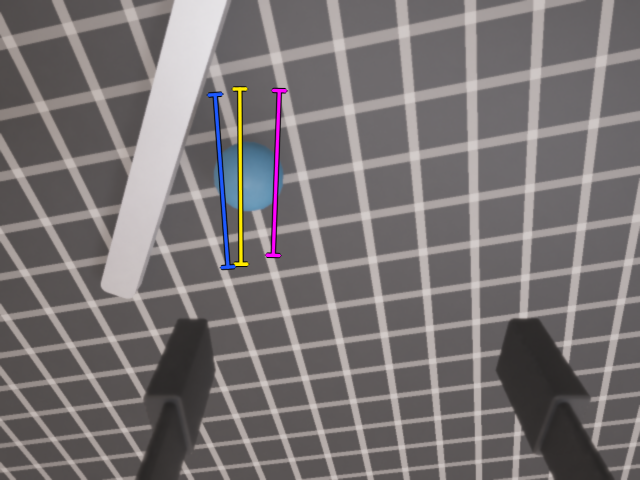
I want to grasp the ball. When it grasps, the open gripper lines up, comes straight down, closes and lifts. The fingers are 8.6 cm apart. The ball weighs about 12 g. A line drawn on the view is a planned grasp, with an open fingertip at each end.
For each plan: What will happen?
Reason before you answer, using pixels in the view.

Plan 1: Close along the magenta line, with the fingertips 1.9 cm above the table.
Open fingertips: (273, 255) and (279, 90)
Way in: clear.
The fingers overlap it by 1.4 cm from their tips.
Width at the pads: 3.2 cm
Once gripped, the pads press on it about 20° from head-on.
Weight: about 12 g
Center of mass: (249, 176), 1.0 cm horizontally from the middle of where it's gripped
The pads can hold that.
Answer: It's held firmly, and lifts cleanly.
